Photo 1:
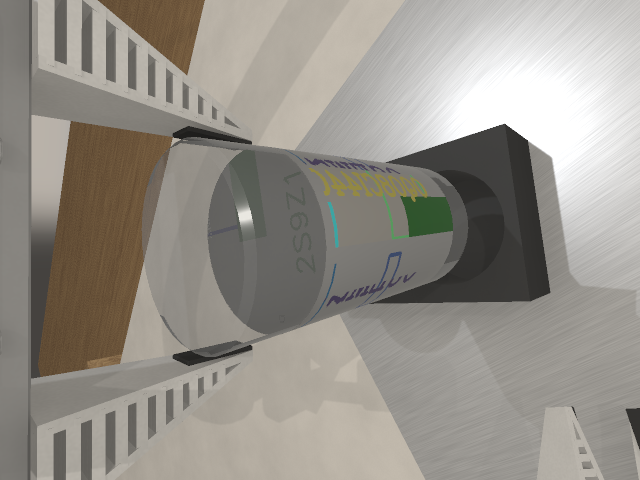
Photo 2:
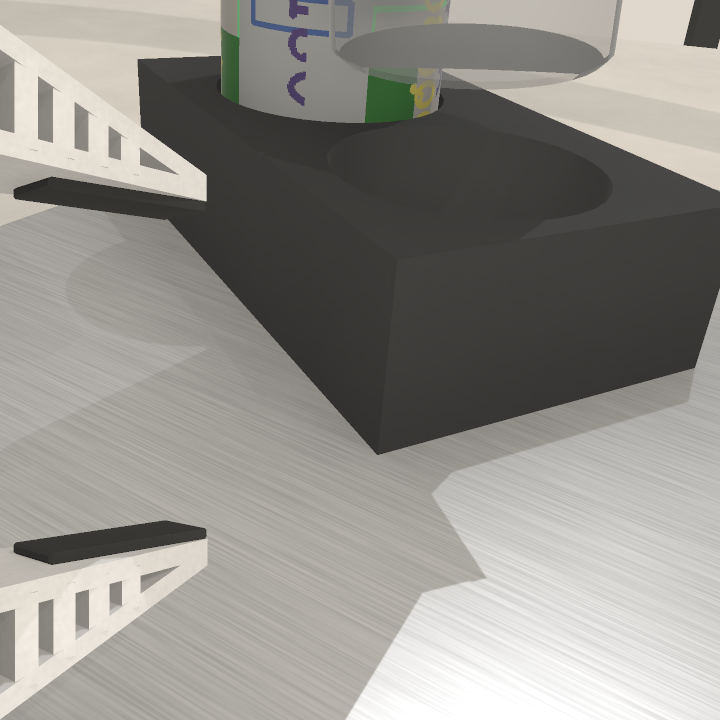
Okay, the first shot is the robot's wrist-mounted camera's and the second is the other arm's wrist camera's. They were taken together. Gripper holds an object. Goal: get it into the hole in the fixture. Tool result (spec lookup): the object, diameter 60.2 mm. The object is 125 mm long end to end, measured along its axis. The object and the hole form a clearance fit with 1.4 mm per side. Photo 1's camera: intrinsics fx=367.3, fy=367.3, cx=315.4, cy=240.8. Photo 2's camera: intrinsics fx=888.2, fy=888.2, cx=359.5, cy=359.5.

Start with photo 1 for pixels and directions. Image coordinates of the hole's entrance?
(443, 227)

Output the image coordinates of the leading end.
(411, 226)

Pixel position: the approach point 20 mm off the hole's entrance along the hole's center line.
(425, 226)

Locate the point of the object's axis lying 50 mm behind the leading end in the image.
(351, 232)

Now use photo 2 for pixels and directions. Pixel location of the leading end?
(469, 52)

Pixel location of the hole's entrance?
(468, 166)

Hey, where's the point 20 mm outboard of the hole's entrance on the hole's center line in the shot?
(481, 74)

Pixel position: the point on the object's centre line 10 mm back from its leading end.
(472, 3)

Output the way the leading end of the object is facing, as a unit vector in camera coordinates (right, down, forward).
[0.00, 0.84, 0.54]

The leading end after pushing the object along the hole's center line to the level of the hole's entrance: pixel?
(455, 157)

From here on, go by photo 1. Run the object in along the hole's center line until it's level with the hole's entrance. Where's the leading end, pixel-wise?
(431, 227)

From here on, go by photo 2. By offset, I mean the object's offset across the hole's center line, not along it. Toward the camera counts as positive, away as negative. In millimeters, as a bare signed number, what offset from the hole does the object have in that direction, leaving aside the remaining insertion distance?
-5.7

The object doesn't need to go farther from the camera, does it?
No, it doesn't.

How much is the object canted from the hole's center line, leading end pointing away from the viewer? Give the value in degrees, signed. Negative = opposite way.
3

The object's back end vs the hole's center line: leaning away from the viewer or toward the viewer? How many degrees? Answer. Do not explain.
Toward, 3°

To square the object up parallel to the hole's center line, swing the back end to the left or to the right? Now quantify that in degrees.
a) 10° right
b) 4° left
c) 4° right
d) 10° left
c

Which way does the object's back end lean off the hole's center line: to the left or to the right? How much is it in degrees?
Left, 4°

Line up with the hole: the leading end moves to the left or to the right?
Right
